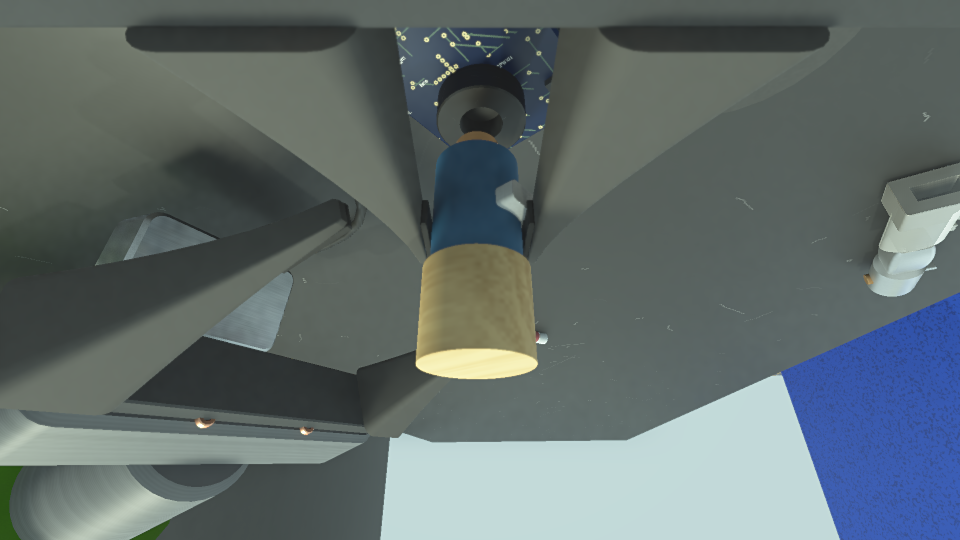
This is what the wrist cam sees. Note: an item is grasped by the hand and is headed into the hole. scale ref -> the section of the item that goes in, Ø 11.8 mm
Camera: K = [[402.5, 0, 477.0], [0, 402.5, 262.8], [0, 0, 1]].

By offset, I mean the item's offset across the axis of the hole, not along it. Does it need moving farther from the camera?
Yes.
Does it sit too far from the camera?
No.
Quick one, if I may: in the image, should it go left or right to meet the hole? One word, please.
right
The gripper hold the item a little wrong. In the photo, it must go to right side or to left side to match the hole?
Right side
